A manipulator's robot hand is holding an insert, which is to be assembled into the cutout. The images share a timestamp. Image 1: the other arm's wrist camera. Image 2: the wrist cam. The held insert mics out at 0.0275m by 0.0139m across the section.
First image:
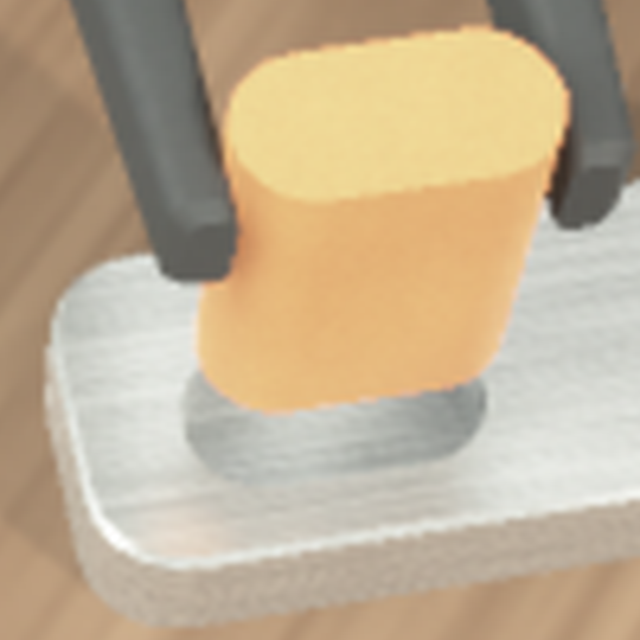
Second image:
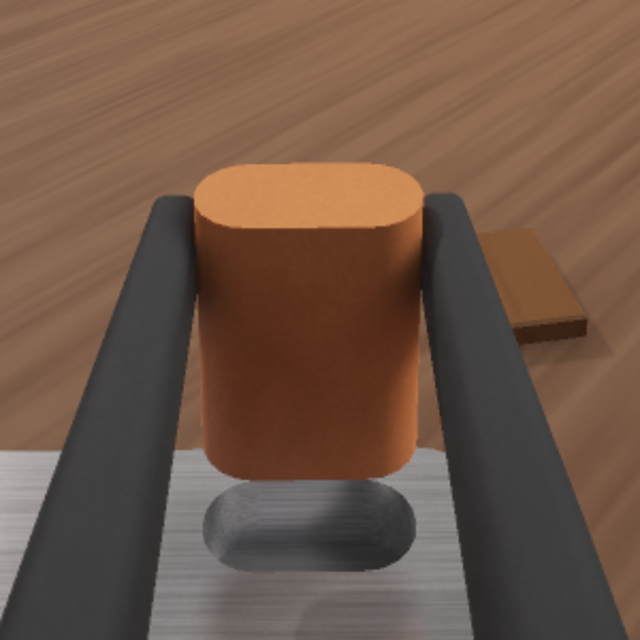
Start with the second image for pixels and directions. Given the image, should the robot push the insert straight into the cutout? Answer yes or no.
Yes. It's lined up and straight, so push it straight in.

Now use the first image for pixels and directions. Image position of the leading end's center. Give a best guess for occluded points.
[349, 330]

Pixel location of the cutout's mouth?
[333, 404]

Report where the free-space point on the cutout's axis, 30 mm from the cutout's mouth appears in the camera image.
[371, 236]

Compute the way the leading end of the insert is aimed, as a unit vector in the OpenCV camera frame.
[-0.02, 0.50, 0.87]

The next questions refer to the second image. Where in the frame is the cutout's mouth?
[309, 523]

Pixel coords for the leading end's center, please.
[309, 437]

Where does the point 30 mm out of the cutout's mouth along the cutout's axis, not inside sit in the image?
[308, 330]

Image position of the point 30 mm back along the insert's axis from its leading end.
[308, 234]

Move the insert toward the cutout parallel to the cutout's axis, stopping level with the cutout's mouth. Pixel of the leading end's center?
[310, 523]

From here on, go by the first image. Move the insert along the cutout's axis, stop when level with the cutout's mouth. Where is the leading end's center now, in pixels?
[333, 404]

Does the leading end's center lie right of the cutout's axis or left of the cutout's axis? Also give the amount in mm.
left, 0.1 mm
